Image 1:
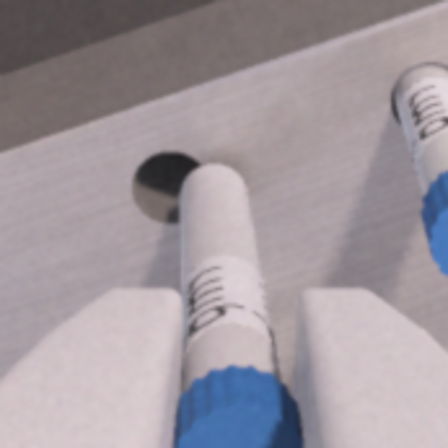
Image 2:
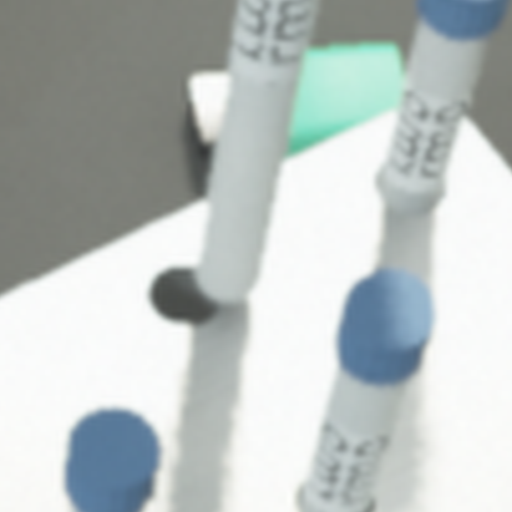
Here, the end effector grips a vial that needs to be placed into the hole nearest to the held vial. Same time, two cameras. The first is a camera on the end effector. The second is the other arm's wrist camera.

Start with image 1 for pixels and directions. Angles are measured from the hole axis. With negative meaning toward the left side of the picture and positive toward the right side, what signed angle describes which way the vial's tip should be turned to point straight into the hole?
+2.0°
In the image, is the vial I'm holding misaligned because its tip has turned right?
No
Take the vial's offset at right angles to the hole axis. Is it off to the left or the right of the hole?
right
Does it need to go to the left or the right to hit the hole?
left
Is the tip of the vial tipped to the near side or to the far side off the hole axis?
far side
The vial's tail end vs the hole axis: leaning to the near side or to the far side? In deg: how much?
7.2 degrees to the near side
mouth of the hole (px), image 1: (170, 187)
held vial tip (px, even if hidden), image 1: (213, 195)
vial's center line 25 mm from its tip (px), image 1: (219, 258)
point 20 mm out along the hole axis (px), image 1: (162, 256)
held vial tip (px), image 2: (228, 279)
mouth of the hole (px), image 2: (184, 294)
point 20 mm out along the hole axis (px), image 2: (199, 199)
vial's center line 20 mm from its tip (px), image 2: (248, 166)
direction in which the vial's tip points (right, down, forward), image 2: [-0.01, 0.53, 0.85]
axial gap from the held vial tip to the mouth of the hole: 2 mm
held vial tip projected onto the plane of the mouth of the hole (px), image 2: (226, 289)
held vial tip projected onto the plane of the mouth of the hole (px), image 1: (214, 188)
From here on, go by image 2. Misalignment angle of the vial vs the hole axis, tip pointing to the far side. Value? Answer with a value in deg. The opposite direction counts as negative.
-7.4
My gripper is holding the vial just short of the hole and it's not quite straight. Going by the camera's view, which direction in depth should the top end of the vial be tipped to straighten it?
Toward the camera
